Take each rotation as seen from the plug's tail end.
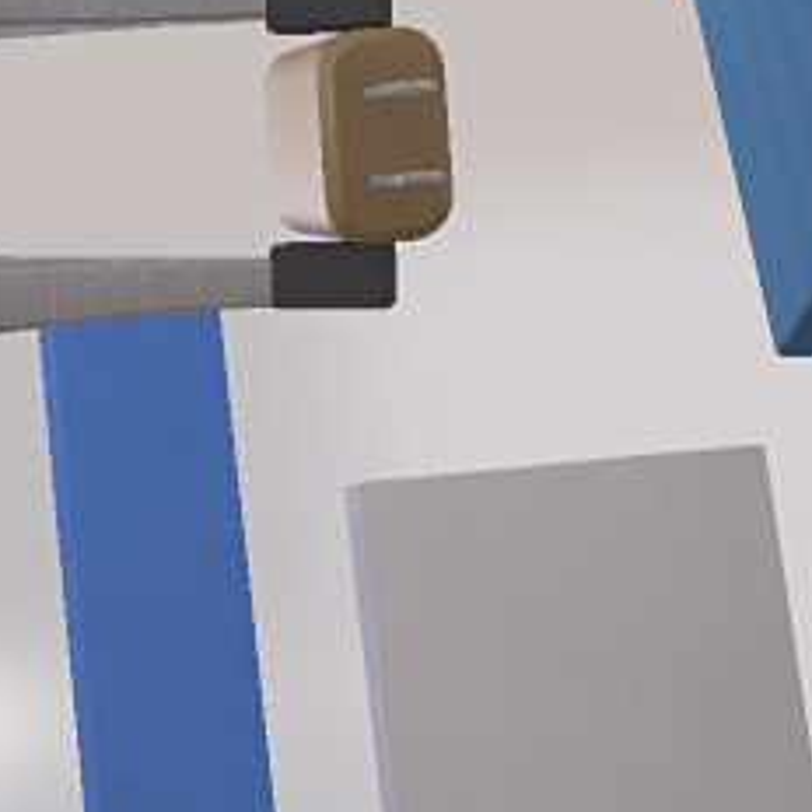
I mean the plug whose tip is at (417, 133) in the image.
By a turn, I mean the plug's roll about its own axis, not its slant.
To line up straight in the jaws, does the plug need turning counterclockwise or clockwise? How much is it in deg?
counterclockwise, 3 degrees
